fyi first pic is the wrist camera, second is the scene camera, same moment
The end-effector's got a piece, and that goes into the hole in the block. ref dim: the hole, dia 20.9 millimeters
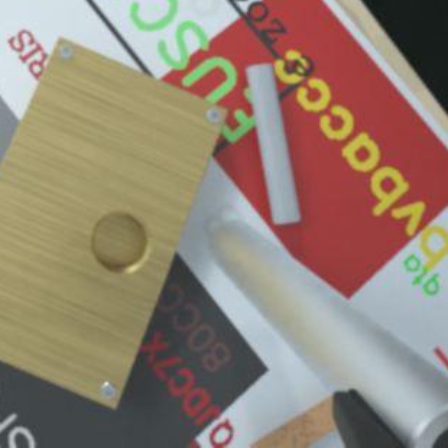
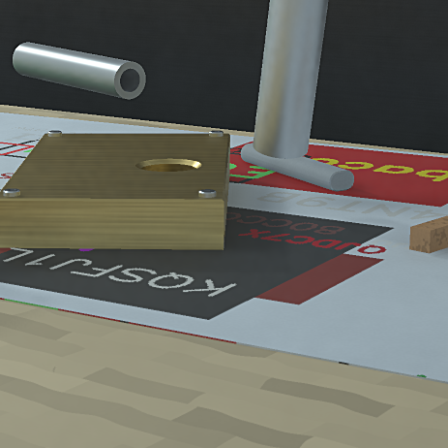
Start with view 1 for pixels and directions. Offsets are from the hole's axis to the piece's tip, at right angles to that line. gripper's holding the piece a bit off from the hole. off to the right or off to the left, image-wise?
to the right
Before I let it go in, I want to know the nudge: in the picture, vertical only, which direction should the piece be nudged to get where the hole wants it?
Up
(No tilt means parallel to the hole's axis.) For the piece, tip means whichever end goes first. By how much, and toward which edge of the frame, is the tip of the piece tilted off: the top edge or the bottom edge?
13° toward the top edge
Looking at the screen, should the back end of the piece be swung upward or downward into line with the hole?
upward
